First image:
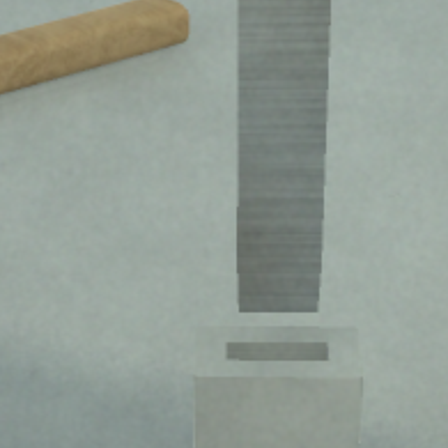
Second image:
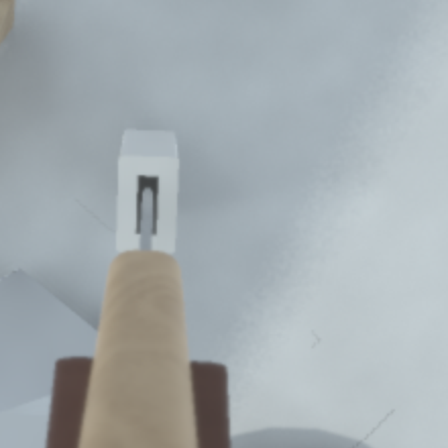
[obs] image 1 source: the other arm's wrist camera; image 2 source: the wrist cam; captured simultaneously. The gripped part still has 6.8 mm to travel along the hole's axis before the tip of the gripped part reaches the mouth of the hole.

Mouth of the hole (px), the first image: (277, 351)
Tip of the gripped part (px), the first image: (278, 310)
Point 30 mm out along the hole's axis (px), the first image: (281, 162)
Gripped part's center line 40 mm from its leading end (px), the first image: (283, 44)
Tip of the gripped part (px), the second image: (146, 211)
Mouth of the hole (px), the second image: (147, 205)
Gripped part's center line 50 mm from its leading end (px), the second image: (145, 265)
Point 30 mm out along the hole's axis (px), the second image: (146, 233)
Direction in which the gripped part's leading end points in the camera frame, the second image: [0.01, -0.26, 0.96]
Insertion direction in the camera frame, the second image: [0.01, -0.26, 0.96]
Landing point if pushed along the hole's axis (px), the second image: (147, 205)
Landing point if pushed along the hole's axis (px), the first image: (277, 351)

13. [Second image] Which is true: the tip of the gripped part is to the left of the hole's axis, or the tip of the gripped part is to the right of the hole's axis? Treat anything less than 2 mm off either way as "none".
none
